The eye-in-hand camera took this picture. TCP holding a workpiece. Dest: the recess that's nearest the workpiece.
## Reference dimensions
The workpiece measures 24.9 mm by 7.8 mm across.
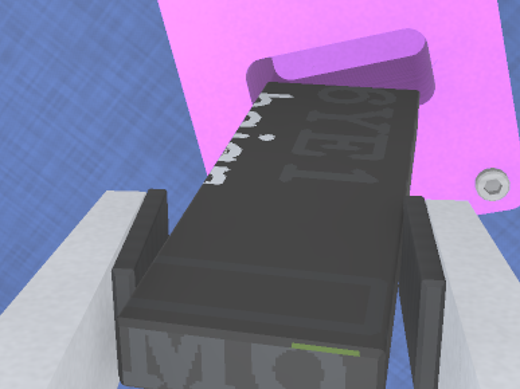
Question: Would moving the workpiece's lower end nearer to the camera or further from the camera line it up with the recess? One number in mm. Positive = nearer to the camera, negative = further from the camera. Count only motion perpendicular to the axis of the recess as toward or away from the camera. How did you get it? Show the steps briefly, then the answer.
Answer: Tip at (341, 107), recess at (339, 82)
Gap along the axis ≈ 3.4 mm
Pushed straight in, it lands at (342, 100)
Its miss has a component of 18.0 px further from the camera
Scale that way ≈ 5.7 px/mm
Offset = 18.0 / 5.7 = 3.2 mm
Answer: 3.2

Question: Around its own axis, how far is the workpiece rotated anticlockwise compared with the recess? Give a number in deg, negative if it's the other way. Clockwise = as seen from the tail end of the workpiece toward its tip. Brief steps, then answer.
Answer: Across its tip, its midline runs from (270, 102) to (415, 111)
Matched to the recess, that would run from (272, 118) to (413, 95)
So it's rolled about 14° clockwise
Answer: -14

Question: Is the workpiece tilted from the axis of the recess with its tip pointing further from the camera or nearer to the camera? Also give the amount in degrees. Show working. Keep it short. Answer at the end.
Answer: If it were straight, the workpiece would be seen about 19° from end-on
It's seen about 21° from end-on
Its tail end leans 21 - 19 = 2° further from the camera, so its tip points nearer to the camera
Answer: Nearer, 2 degrees

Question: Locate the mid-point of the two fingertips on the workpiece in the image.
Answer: (283, 239)

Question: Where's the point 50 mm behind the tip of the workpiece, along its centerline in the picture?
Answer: (288, 252)

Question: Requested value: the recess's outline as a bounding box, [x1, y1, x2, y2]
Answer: [241, 24, 438, 135]

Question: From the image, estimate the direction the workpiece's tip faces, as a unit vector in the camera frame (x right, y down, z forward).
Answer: [0.24, -0.37, 0.90]

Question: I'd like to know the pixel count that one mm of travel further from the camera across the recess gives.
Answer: 5.7

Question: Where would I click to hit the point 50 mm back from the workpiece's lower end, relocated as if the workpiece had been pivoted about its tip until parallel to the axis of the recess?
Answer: (326, 249)
